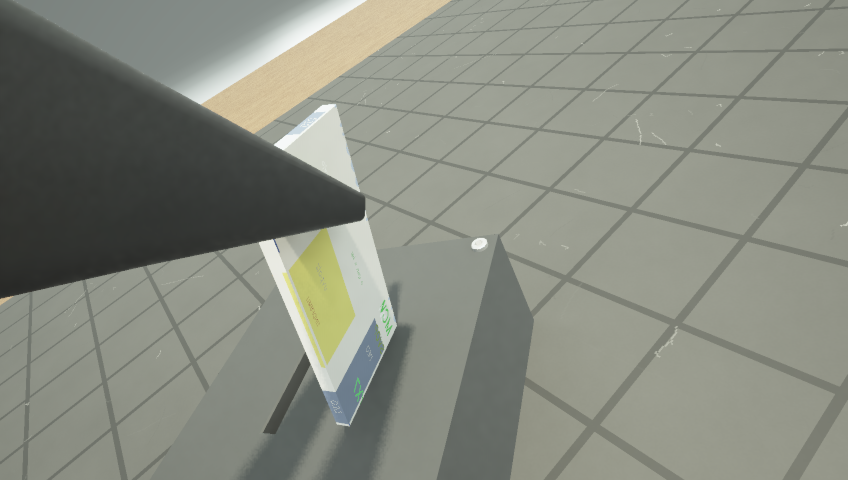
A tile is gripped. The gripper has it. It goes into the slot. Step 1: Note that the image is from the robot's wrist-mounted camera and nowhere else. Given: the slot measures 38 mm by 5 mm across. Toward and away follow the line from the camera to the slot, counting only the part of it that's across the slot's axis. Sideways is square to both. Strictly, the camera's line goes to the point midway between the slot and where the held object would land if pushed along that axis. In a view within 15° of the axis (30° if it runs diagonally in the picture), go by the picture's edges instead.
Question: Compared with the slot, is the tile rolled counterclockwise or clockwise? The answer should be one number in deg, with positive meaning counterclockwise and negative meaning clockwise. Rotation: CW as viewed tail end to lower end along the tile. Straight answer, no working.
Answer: +1
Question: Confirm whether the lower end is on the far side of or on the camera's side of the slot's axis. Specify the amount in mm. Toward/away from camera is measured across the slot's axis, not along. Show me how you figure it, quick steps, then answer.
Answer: Lower end at (369, 370), slot at (297, 376)
Gap along the axis ≈ 2.7 mm
Pushed straight in, it lands at (374, 376)
Its miss has a component of 50.9 px towards the camera
Scale that way ≈ 2.18 px/mm
Offset = 50.9 / 2.18 = 23.3 mm
Answer: camera's side, 23.3 mm
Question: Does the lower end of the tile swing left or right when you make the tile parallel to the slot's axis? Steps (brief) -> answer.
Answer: Lower end at (369, 370)
50 mm back along its center line: (319, 223)
If it were straight, that would be at (271, 242)
The difference has a component of 47.7 px right
At about 4.41 px/mm, that's 47.7 / 4.41 = 10.8 mm
Its tail end leans asin(10.8 / 50) = 12° that way, so its lower end points left
Answer: right
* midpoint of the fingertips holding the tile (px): (322, 207)
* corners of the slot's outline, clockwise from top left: (316, 328), (327, 327), (274, 433), (261, 432)
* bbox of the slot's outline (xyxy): [261, 327, 327, 433]
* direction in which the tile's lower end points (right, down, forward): [0.17, 0.82, 0.55]
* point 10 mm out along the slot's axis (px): (279, 356)
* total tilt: 14 deg
